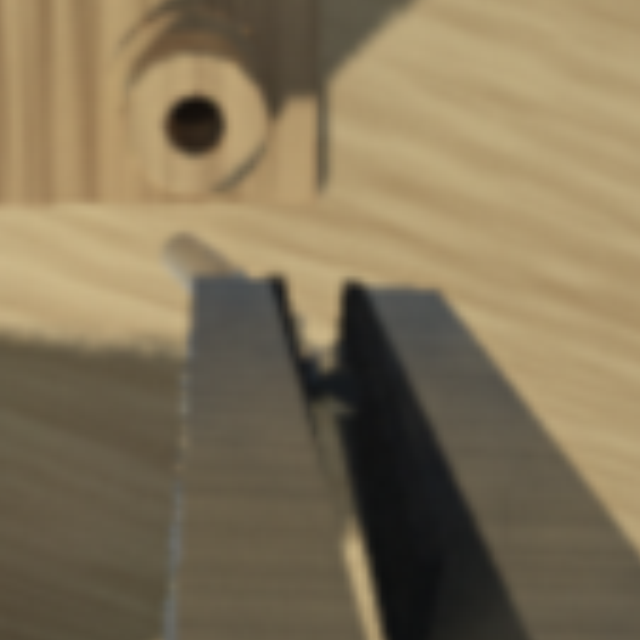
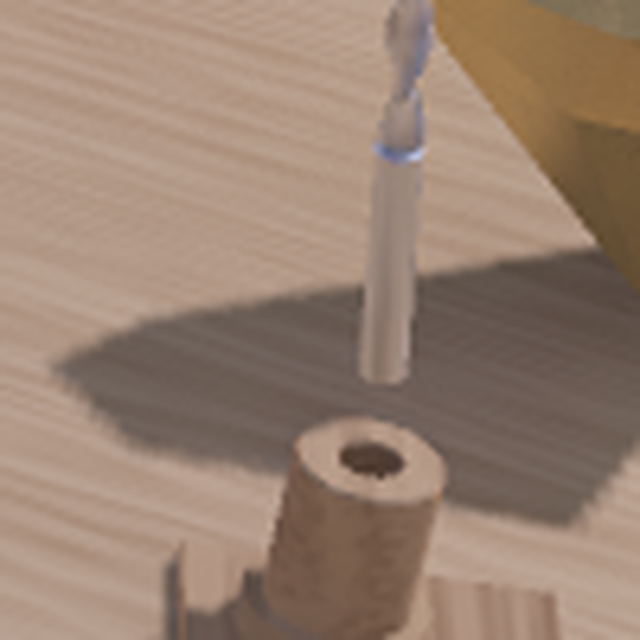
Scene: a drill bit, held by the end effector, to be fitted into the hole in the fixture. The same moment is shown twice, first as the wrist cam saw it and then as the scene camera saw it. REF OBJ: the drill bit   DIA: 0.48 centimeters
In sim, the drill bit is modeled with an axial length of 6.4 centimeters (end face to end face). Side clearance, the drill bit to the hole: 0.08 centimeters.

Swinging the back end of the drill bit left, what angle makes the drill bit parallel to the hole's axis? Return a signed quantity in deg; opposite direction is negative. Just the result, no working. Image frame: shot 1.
8
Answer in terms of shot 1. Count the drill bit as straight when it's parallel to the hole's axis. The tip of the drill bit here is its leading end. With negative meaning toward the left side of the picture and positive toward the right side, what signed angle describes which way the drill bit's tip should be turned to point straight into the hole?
+8°
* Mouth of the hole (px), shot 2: (370, 458)
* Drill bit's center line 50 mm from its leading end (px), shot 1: (298, 350)
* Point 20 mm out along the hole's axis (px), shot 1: (203, 166)
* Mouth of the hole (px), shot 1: (196, 125)
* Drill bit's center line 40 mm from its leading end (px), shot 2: (406, 47)
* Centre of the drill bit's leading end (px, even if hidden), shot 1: (182, 255)
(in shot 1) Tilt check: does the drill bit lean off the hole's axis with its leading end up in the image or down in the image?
Down
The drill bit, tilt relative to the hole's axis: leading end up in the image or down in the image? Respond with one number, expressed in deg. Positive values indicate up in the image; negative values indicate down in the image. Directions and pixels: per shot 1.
-7
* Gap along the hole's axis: 1.8 mm
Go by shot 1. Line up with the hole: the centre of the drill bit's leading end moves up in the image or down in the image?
Up
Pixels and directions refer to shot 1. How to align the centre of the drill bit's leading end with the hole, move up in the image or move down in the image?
Up
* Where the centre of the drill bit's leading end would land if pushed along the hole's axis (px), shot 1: (182, 250)
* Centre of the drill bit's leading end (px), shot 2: (382, 373)
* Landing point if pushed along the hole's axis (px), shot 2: (378, 388)
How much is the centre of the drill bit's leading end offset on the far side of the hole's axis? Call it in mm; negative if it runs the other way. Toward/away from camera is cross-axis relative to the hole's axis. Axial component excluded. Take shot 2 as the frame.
13.4
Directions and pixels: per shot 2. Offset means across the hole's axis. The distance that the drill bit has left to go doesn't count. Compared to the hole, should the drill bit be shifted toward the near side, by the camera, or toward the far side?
Toward the near side, 13.4 mm.
